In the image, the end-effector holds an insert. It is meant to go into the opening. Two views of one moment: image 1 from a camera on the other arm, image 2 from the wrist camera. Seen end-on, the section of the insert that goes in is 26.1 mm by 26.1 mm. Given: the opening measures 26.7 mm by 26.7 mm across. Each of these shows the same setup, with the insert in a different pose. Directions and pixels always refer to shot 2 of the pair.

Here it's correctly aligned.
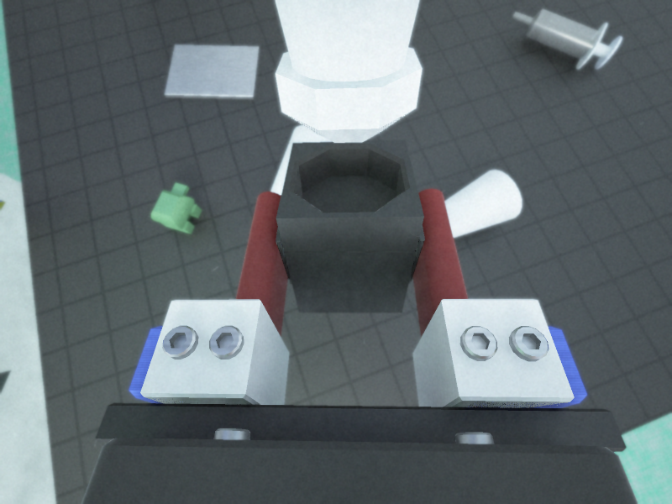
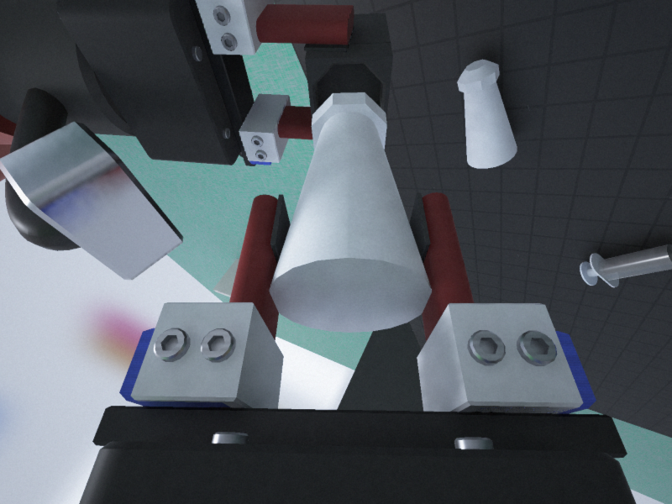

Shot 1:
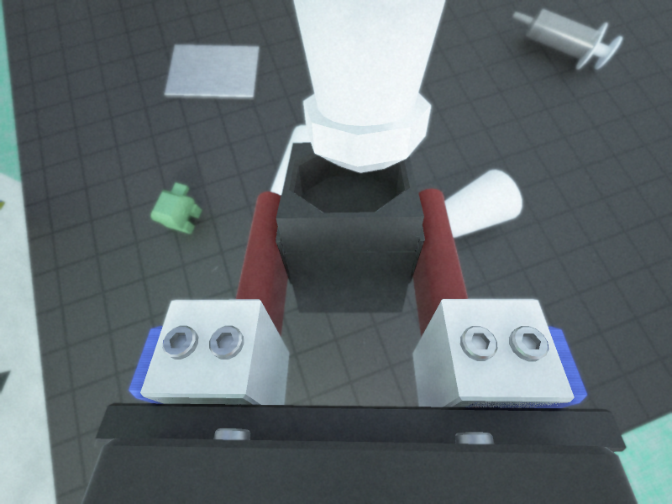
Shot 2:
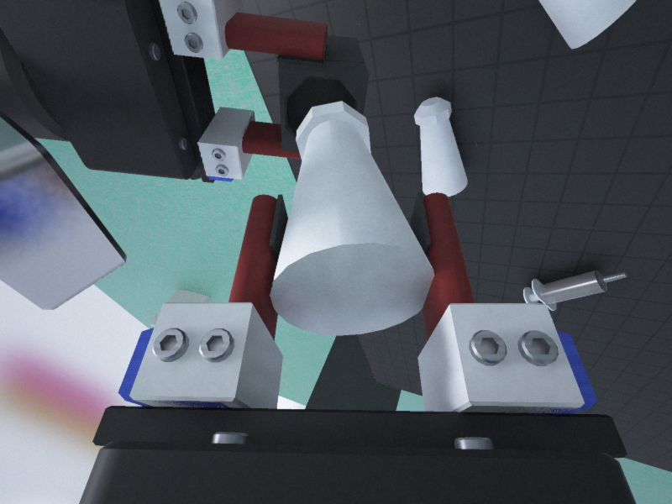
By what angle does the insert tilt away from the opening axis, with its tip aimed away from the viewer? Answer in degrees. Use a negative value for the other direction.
0.0
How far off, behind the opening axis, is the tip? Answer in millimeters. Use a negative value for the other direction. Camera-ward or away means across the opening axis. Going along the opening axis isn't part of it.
4.4
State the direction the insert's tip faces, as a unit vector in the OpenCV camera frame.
[-0.07, -0.77, 0.64]
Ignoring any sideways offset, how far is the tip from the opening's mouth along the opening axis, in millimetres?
2.6 mm

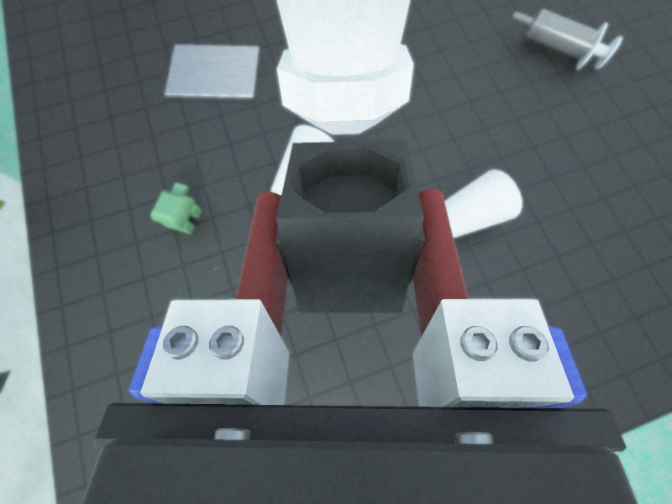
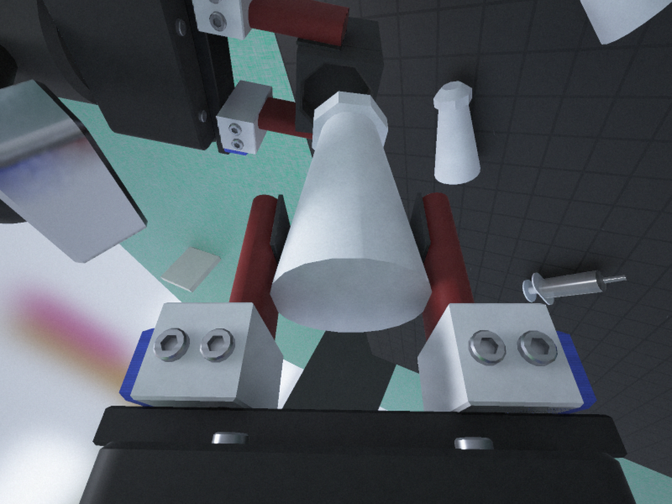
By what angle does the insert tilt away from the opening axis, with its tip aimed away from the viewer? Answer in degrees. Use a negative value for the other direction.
0.0
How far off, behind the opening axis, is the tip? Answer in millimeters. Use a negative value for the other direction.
0.0
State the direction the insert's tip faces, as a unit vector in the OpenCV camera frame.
[0.02, -0.82, 0.57]
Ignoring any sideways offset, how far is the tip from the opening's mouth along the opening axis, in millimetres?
11.5 mm

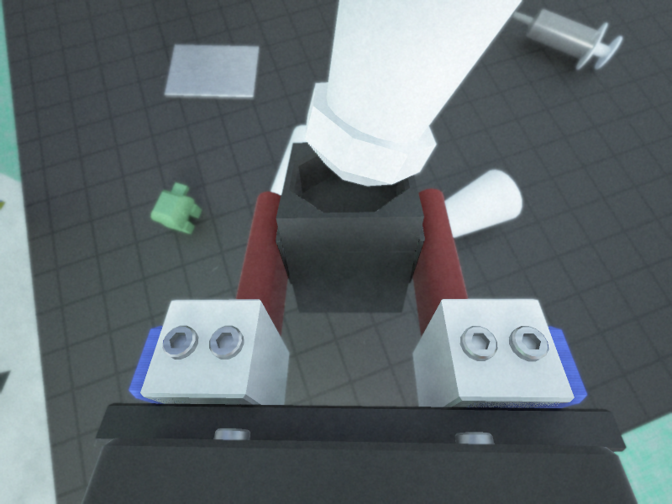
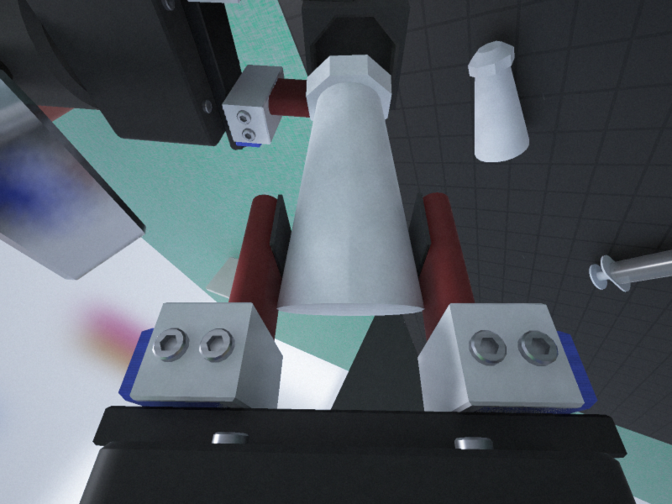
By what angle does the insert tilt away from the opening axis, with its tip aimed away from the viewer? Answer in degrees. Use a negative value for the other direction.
-19.5
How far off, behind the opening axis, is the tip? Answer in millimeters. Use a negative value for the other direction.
1.2
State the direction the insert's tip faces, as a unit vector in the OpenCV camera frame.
[0.01, -0.97, 0.26]
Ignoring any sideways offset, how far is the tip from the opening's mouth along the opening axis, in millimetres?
3.7 mm

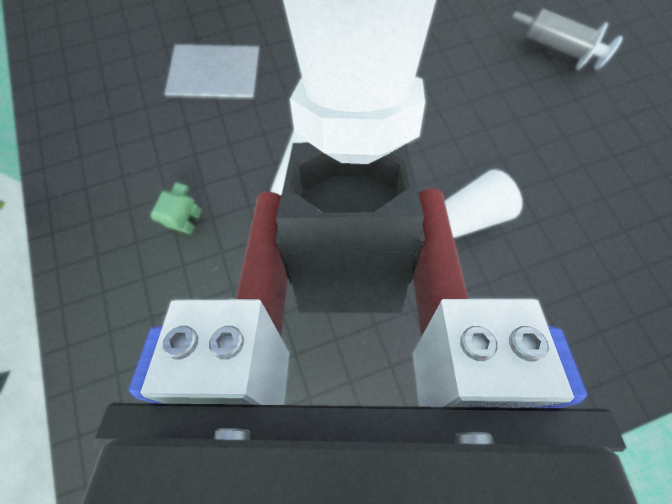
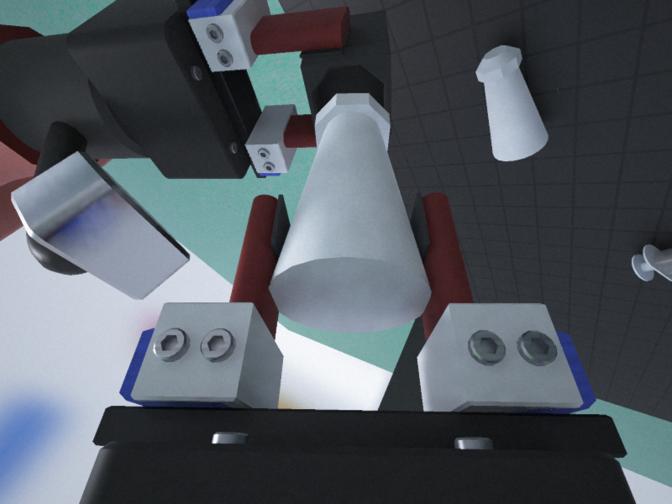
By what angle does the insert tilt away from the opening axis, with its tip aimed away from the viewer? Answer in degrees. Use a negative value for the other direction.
0.0
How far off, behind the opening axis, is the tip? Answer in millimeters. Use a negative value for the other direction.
1.9
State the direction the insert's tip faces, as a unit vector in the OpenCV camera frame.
[0.04, -0.82, 0.57]
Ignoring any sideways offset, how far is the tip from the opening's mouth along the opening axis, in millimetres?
6.9 mm

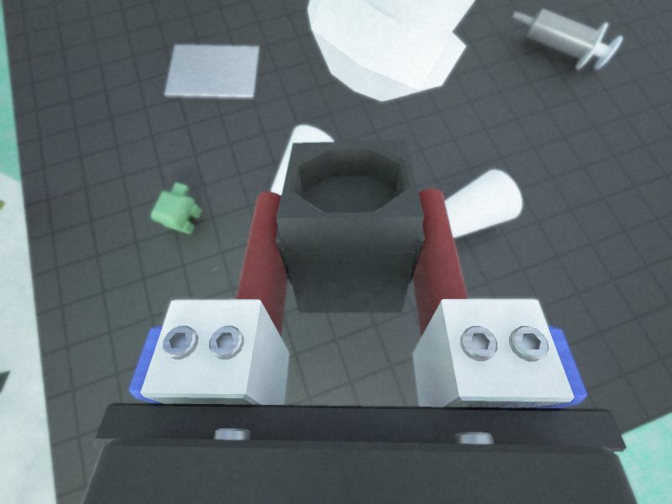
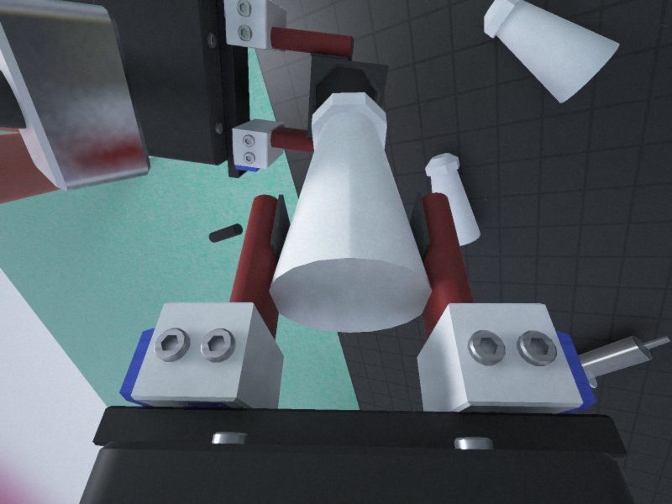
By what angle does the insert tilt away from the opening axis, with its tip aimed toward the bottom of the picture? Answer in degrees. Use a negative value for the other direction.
-24.1
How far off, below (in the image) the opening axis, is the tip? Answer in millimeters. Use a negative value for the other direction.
2.9
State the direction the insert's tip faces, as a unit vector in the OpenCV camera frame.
[0.02, -0.82, 0.57]
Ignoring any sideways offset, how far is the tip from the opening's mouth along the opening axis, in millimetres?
21.7 mm
